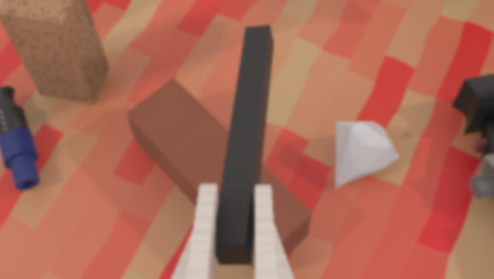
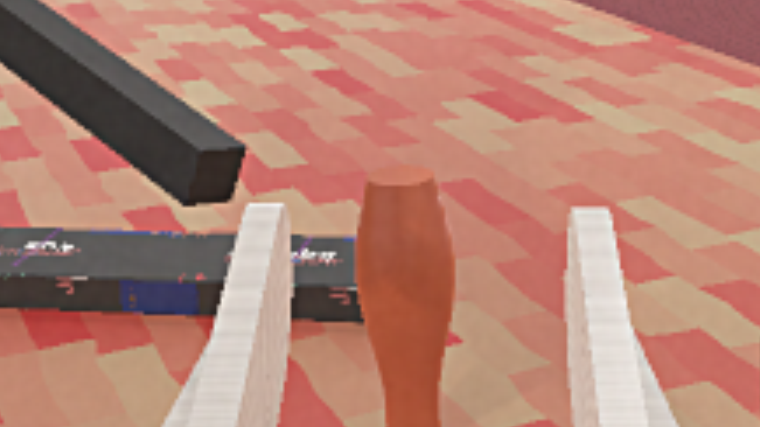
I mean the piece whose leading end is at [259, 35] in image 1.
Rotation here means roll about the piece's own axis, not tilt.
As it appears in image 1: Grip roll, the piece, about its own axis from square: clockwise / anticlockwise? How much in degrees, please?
anticlockwise, 11 deg
